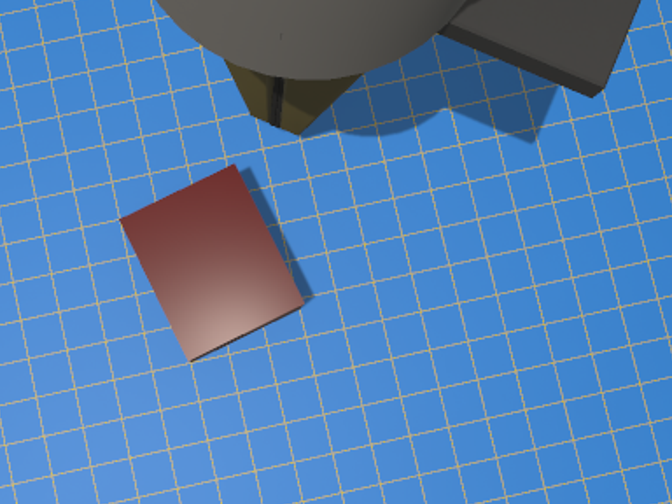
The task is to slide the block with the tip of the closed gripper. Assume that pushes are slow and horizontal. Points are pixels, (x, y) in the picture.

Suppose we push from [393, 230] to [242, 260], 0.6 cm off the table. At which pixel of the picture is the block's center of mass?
[212, 266]

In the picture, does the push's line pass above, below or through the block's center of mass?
Through it

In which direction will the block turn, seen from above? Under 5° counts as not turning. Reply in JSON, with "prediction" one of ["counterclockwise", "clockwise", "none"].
{"prediction": "none"}
